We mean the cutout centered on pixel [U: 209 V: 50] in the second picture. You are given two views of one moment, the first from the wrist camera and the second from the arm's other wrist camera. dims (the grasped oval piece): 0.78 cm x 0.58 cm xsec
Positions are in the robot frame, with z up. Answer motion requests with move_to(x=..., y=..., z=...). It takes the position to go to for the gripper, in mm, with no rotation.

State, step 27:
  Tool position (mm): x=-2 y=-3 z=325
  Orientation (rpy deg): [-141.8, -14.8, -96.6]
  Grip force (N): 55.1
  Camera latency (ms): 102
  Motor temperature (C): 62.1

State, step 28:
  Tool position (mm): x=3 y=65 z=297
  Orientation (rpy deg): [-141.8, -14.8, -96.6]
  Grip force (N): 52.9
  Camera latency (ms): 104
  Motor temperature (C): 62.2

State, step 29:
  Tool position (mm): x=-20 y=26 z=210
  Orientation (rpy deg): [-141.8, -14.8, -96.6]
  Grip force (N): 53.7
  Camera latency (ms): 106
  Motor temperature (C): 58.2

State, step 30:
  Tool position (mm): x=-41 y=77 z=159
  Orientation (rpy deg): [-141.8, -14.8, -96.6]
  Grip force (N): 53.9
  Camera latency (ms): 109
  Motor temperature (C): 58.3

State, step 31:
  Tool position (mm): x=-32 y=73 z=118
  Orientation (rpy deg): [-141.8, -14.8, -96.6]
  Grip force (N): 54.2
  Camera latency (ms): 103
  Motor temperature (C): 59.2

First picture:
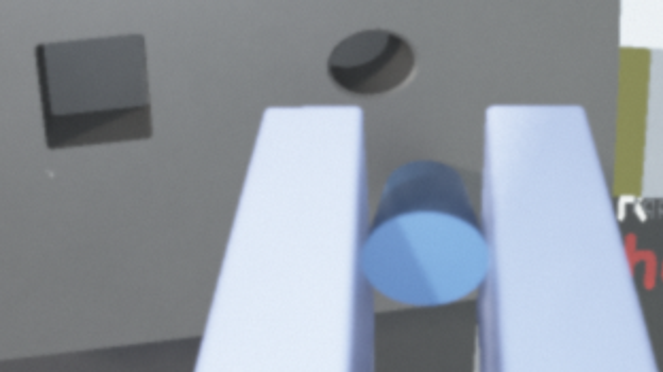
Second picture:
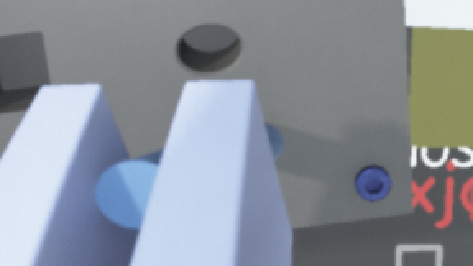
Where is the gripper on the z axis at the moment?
118 mm
